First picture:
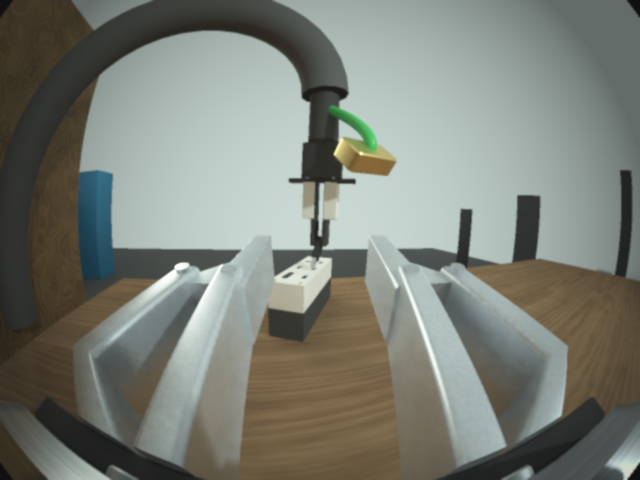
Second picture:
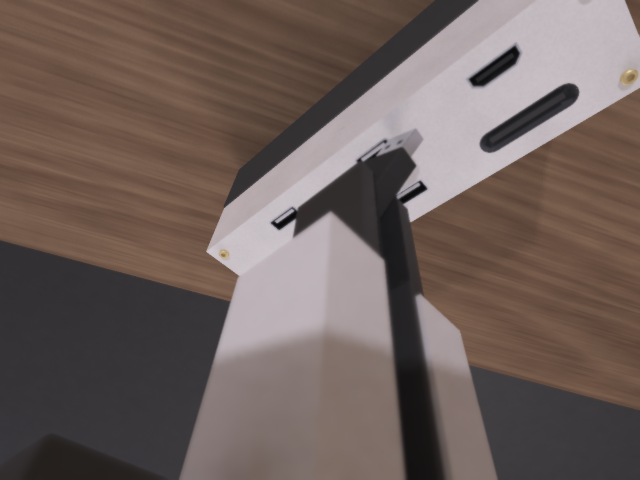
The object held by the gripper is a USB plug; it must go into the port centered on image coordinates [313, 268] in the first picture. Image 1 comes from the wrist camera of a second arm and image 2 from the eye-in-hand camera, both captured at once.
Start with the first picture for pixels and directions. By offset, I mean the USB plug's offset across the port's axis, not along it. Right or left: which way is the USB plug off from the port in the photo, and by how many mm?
Left, 2.7 mm
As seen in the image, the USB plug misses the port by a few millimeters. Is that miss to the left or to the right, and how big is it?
To the left, 2.7 mm
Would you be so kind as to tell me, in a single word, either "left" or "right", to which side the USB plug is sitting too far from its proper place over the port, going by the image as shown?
left
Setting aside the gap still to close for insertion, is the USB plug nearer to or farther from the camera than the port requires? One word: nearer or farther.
nearer
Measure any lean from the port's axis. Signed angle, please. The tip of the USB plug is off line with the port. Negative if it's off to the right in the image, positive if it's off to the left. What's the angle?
15°
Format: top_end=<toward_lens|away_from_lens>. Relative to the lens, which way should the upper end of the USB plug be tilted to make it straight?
top_end=toward_lens
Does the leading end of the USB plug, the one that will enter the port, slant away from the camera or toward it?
toward
